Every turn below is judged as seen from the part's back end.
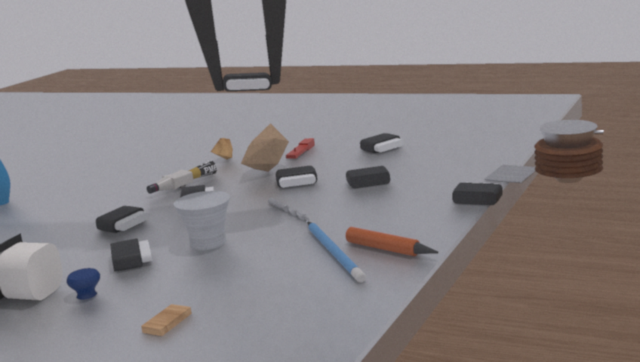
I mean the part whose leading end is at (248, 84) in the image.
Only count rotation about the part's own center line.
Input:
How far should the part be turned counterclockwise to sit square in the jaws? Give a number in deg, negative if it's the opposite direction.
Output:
-5
